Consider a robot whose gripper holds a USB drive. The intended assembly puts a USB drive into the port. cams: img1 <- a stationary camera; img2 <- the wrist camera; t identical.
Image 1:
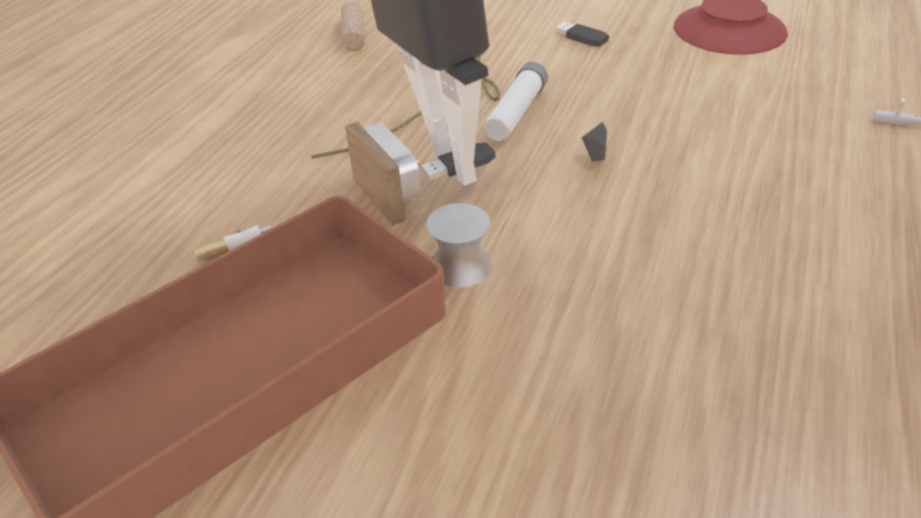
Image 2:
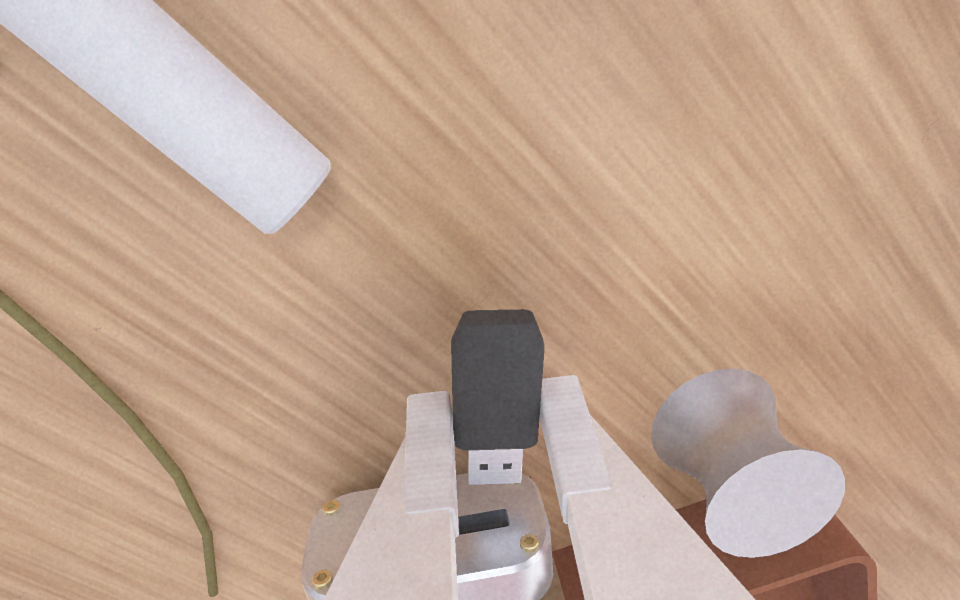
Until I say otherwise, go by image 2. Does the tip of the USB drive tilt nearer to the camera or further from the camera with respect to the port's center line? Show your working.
Tip at (494, 477)
30 mm back along its center line: (496, 373)
If it were straight, that would be at (481, 369)
The difference has a component of 5.3 px nearer to the camera
At about 2.78 px/mm, that's 5.3 / 2.78 = 1.9 mm
Its rear end leans asin(1.9 / 30) = 4° that way, so its tip points further from the camera
So: Further
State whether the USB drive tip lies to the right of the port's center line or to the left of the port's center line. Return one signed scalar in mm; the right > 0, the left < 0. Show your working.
Tip at (494, 477), port at (480, 521)
Gap along the axis ≈ 8.0 mm
Pushed straight in, it lands at (497, 502)
Its miss has a component of 19.0 px to the right
Scale that way ≈ 4.31 px/mm
Offset = 19.0 / 4.31 = 4.4 mm
So: +4.4
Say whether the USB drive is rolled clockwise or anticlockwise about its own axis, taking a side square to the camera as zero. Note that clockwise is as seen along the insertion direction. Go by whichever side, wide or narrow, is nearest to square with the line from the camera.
Anticlockwise
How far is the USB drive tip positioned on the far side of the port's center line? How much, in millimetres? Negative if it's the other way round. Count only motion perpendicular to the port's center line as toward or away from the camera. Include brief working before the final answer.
Image 2: tip at (494, 477), port at (480, 521)
Image 1: tip at (425, 173), port at (409, 166)
Let g be the gap along the axis, d the offset away from image 2's camera, and s the offset to the right in image 2
s ≈ 4.4 mm
In image 2 it looks 9.1 mm out along the axis: 0.67 g + 0.74 d - 0.02 s = 9.1
In image 1 it looks 7.8 mm out along the axis: 0.94 g - 0.19 d + 0.27 s = 7.8
Solving: g = 8.1 mm, d = 5.1 mm
So: +5.1
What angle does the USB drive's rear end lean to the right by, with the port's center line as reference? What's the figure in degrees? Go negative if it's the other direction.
+6
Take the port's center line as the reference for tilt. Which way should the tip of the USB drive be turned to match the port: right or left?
Right
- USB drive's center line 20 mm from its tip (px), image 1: (455, 162)
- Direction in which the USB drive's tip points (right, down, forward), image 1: [-0.91, 0.35, -0.24]
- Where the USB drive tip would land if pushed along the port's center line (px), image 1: (413, 177)
